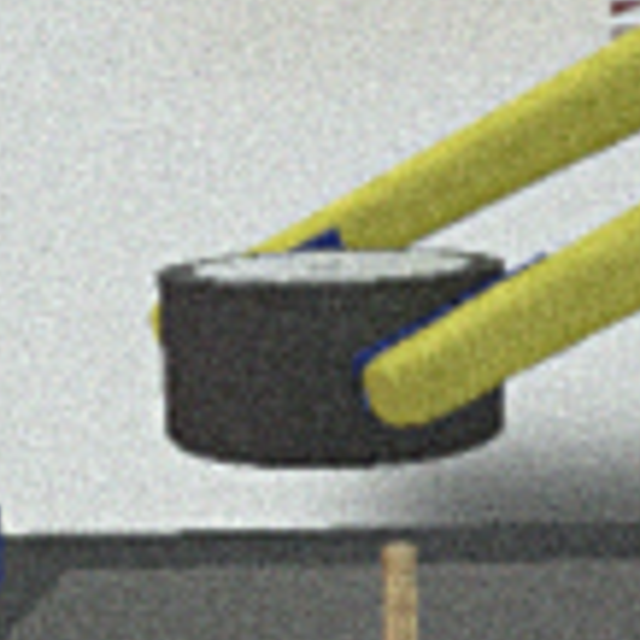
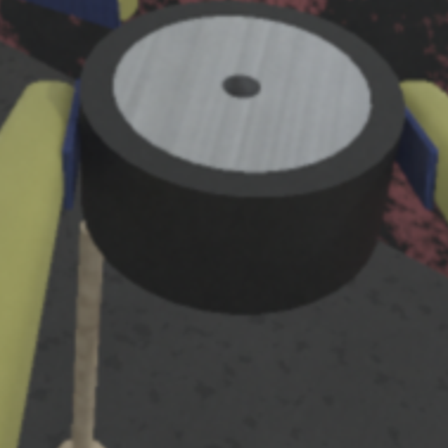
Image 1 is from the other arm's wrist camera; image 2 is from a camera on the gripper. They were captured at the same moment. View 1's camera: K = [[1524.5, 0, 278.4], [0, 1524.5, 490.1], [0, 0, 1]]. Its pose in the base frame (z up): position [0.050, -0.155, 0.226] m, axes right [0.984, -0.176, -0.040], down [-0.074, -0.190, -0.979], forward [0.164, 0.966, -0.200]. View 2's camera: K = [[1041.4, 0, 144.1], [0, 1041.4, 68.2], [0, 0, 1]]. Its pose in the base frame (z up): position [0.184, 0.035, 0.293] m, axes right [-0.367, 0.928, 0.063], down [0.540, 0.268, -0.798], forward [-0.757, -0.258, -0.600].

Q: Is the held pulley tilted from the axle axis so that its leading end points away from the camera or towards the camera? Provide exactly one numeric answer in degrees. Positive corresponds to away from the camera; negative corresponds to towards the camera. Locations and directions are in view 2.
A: -1
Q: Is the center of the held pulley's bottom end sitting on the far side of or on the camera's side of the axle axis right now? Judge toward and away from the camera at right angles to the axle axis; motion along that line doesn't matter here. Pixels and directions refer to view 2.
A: Camera's side
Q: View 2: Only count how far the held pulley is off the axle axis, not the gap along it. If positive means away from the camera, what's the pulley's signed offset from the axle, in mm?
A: -2.8 mm
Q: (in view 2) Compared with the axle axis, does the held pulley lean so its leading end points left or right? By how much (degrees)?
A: Right, 2 degrees
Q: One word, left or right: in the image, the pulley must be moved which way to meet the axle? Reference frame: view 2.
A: left
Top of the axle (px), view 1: [398, 546]
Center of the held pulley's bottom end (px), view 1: [334, 433]
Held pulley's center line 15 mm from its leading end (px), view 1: [331, 303]
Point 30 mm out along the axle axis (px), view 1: [391, 259]
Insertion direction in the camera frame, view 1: [0.04, 0.98, 0.20]
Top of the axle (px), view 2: [92, 225]
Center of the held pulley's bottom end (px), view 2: [229, 203]
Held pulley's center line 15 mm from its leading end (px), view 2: [238, 114]
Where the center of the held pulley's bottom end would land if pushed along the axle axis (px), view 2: [221, 253]
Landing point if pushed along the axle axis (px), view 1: [337, 513]
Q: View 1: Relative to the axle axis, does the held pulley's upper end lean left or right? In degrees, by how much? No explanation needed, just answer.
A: 0 degrees
